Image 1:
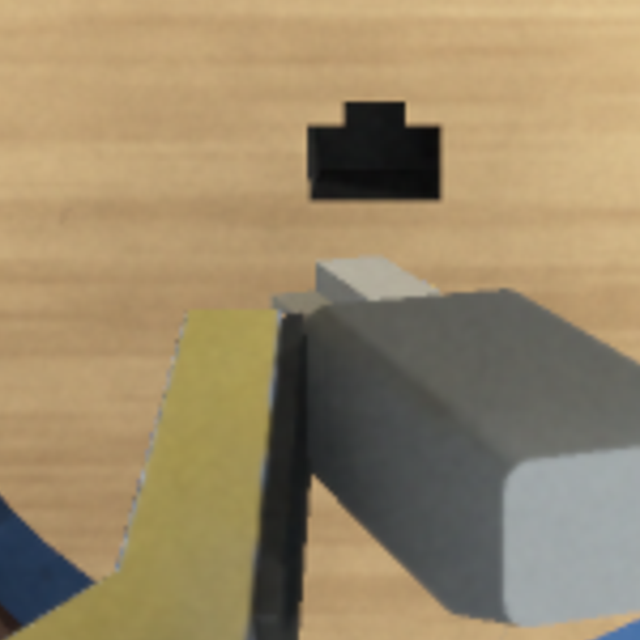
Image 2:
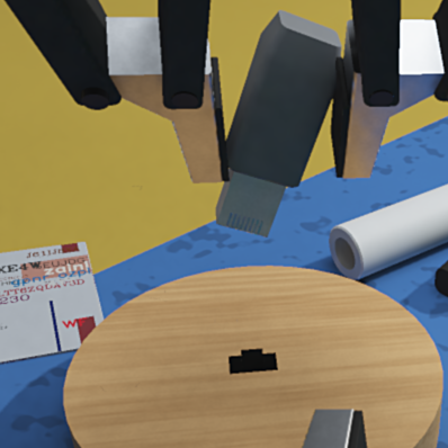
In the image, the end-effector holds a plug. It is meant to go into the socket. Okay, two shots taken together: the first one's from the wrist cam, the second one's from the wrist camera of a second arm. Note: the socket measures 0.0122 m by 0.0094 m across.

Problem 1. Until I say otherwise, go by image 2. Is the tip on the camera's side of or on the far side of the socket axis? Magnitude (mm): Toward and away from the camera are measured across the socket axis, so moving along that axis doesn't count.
camera's side, 4 mm
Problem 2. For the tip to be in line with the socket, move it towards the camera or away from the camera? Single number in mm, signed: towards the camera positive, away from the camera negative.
-4
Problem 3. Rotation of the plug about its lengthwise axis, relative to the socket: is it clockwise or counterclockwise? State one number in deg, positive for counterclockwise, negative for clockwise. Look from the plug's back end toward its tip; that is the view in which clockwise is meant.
0.0
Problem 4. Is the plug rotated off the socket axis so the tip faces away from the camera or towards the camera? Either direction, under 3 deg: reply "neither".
neither
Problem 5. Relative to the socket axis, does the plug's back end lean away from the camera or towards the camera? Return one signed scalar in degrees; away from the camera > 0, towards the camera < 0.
1.4
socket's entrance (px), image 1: (374, 163)
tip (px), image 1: (348, 330)
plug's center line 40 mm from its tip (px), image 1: (558, 492)
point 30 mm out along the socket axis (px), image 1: (357, 237)
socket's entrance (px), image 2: (253, 363)
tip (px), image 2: (241, 223)
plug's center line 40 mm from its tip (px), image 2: (298, 62)
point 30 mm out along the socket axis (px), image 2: (244, 268)
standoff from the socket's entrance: 45 mm
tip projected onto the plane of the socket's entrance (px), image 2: (254, 371)
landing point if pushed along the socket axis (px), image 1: (376, 200)
